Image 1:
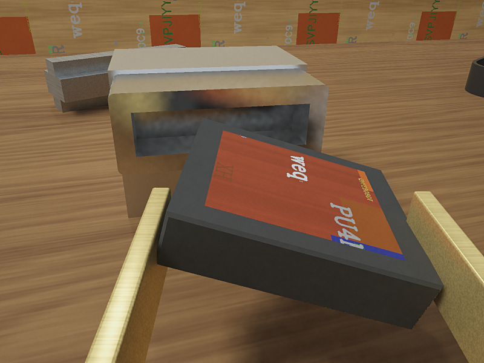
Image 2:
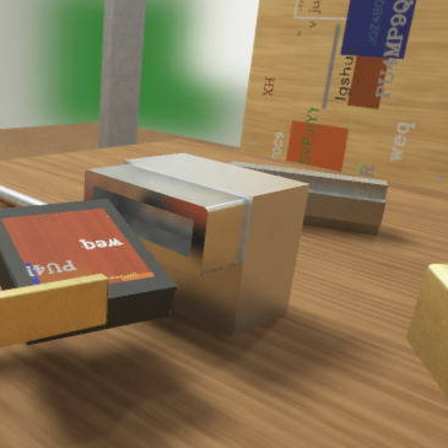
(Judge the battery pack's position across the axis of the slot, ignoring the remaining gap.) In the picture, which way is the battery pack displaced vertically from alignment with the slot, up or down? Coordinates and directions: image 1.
Down
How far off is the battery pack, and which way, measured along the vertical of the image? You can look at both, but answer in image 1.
6 mm toward the bottom
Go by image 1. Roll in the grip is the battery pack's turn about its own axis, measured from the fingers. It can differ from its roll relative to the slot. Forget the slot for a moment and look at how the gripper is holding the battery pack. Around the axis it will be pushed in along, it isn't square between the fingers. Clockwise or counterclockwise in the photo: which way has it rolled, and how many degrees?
clockwise, 15.4 degrees
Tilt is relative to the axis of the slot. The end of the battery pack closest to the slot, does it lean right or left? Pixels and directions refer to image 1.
It leans right.
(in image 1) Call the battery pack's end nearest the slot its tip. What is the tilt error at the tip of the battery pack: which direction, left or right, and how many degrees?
Right, 15.2°
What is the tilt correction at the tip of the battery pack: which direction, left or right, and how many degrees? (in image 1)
Left, 15.2°
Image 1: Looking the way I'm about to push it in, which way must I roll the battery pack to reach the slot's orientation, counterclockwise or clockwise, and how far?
Counterclockwise, 15.4°.
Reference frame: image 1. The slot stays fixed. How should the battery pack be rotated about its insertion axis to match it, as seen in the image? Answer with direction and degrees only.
counterclockwise 15.4 degrees
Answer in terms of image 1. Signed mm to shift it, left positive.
15 mm
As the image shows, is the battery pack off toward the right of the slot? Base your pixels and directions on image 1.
Yes
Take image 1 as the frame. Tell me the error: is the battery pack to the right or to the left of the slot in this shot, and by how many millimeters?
To the right, 15 millimeters
